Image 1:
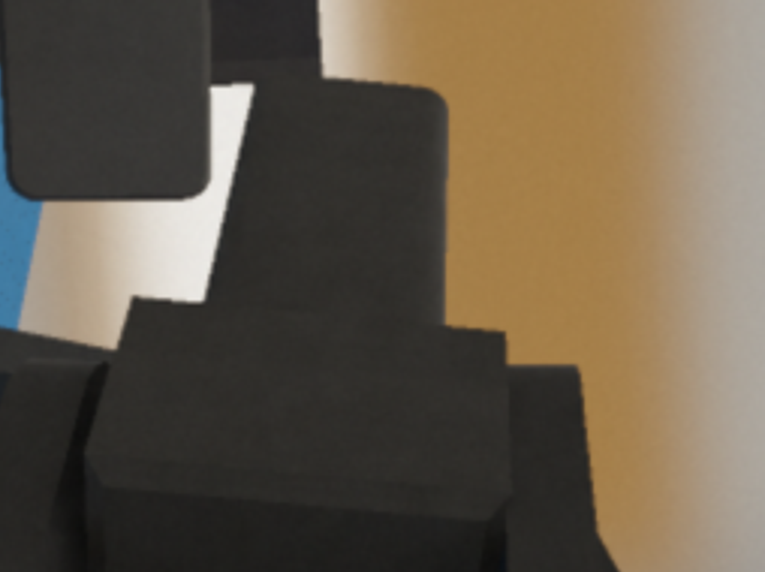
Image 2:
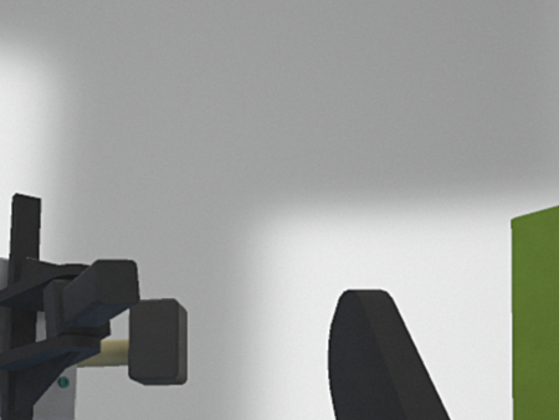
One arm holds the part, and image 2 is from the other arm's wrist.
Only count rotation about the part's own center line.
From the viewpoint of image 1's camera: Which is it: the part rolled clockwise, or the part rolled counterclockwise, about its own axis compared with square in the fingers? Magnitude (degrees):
6 deg clockwise
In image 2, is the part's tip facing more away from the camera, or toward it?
toward
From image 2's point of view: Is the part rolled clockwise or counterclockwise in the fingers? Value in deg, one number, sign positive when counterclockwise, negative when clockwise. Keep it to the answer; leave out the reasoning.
6
